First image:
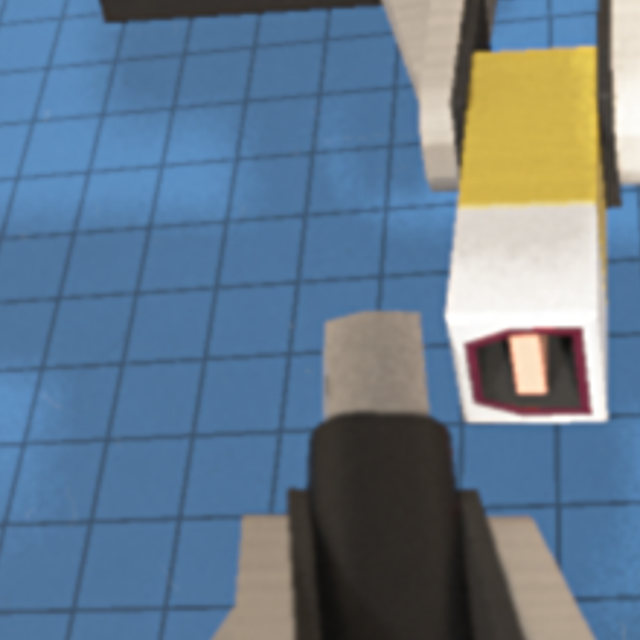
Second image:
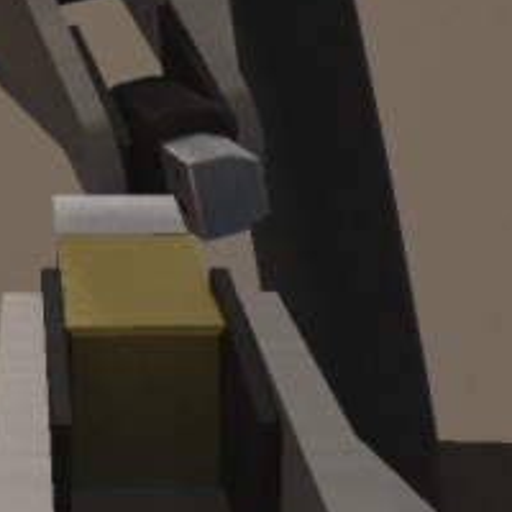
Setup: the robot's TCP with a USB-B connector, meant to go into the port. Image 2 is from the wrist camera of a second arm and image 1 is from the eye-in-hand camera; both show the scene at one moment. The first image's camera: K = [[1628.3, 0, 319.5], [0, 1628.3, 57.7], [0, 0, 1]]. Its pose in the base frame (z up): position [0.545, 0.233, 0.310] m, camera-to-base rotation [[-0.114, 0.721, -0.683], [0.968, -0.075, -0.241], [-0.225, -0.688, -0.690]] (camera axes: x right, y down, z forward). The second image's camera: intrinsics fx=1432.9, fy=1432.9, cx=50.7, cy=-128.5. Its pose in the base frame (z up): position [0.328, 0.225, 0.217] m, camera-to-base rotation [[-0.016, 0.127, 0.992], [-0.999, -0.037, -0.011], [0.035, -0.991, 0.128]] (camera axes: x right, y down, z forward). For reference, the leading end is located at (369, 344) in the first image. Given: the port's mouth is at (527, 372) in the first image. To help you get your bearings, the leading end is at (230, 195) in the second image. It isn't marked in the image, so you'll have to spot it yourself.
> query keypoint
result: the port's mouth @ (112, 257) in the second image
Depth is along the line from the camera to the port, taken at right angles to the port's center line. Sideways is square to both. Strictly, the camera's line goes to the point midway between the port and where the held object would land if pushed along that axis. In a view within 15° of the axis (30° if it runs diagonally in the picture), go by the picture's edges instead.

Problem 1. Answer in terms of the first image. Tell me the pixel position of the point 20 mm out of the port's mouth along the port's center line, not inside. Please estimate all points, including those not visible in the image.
(518, 583)
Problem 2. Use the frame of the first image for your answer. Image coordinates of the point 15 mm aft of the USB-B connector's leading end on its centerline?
(379, 500)
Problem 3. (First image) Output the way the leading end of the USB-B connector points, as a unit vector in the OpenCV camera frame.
[-0.02, -0.61, 0.79]
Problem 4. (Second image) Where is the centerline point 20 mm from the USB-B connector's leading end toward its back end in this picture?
(177, 154)
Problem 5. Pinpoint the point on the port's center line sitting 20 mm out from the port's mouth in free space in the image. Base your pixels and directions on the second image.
(100, 201)
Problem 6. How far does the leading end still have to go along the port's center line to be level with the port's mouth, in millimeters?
2.0 mm
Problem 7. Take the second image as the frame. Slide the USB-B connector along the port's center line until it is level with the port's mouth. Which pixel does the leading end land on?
(233, 200)
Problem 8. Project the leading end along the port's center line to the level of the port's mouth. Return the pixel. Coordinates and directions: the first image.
(372, 326)
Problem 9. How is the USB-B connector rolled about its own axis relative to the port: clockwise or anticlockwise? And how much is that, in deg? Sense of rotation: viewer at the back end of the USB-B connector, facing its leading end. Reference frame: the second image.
12° clockwise
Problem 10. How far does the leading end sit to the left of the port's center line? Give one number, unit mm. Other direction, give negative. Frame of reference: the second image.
-13.1
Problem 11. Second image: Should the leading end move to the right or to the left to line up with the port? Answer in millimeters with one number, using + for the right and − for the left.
-13.1
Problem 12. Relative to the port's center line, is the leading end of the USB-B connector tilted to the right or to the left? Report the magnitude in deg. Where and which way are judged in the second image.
9° right
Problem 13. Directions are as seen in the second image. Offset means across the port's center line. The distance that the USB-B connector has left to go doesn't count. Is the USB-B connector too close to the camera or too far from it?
Too close
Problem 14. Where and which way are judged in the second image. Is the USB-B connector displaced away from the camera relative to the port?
No
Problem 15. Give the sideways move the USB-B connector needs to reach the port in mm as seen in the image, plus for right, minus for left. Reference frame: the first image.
+12.7 mm
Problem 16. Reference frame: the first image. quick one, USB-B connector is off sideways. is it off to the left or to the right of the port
to the left
